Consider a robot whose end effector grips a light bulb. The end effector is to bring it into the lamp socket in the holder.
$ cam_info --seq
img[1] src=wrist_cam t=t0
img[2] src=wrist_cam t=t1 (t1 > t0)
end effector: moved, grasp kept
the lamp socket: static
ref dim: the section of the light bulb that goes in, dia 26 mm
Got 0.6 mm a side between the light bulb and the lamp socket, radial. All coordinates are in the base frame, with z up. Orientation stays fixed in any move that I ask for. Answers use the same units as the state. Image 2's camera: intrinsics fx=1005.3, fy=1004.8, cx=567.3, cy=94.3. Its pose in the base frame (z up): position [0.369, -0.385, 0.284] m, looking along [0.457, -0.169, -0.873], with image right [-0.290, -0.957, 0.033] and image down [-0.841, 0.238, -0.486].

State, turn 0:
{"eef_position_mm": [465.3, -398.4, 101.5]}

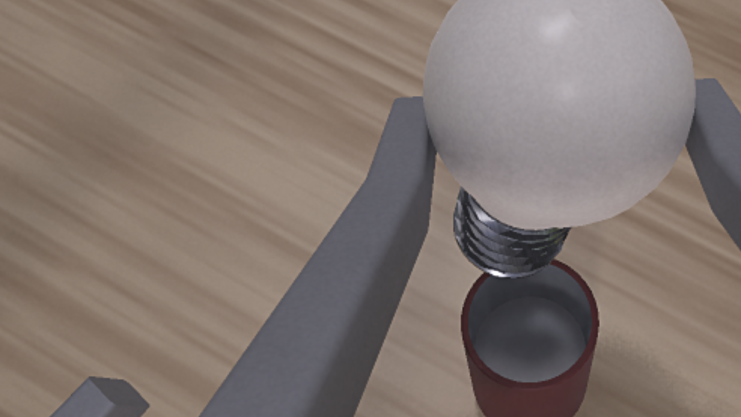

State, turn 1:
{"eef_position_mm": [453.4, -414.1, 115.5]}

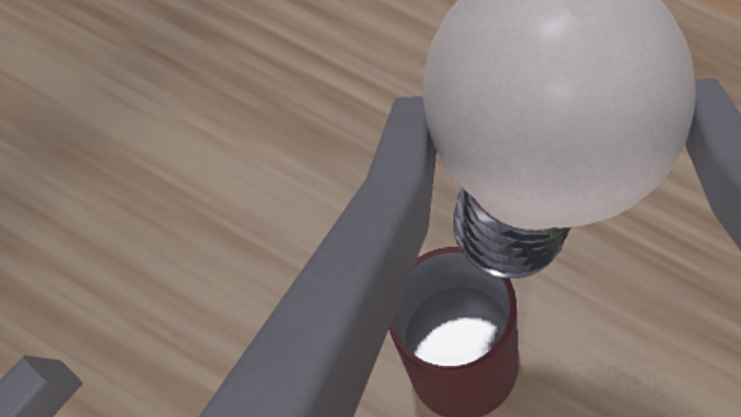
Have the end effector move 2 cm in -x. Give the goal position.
[433.4, -414.1, 115.5]
